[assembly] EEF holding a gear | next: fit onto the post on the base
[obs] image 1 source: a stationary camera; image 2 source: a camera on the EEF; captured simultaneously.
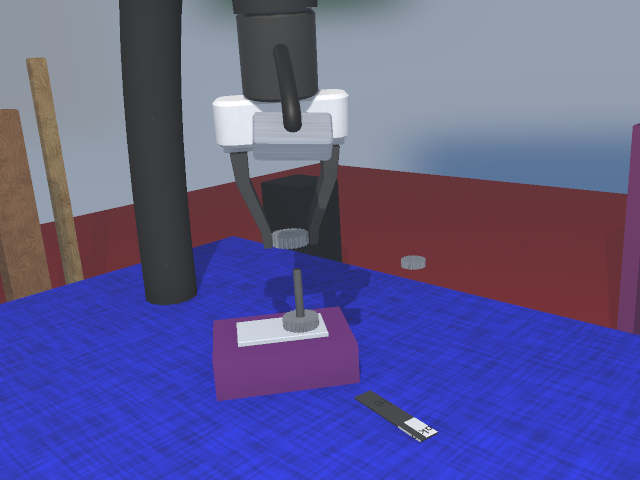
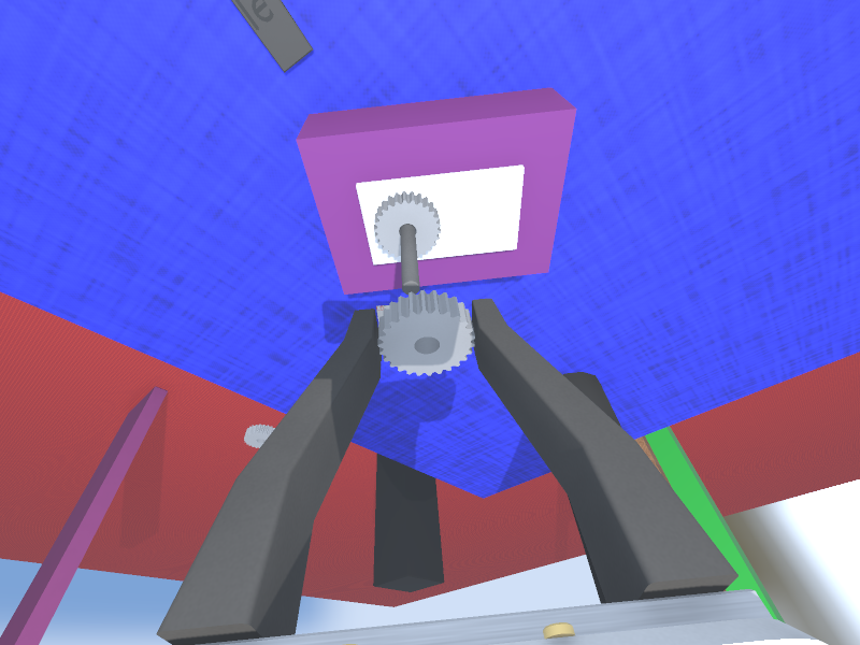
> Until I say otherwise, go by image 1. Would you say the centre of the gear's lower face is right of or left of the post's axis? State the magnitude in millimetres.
4.8 mm left

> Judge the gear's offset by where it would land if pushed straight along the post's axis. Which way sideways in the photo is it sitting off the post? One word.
left

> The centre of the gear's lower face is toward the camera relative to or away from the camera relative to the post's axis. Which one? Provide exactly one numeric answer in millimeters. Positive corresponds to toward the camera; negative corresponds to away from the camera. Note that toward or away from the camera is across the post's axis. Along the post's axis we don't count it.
4.0

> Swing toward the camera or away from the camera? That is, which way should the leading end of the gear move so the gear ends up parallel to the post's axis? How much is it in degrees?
0 degrees

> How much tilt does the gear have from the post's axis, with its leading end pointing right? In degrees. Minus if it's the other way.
0

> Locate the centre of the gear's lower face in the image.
(290, 243)

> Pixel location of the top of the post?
(296, 269)

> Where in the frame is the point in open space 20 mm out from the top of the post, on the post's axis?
(295, 250)

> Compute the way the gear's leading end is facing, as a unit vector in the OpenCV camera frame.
[0.06, 0.96, 0.28]

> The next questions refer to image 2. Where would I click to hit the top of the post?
(411, 289)

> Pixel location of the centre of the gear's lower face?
(425, 325)

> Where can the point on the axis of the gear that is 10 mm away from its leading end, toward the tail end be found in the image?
(426, 344)

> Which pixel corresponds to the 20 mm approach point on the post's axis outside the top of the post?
(412, 318)

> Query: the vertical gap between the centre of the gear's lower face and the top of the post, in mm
28.7

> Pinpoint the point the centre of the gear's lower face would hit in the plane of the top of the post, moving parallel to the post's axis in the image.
(421, 281)

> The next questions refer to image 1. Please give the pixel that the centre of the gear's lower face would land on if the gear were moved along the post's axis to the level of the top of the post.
(292, 270)
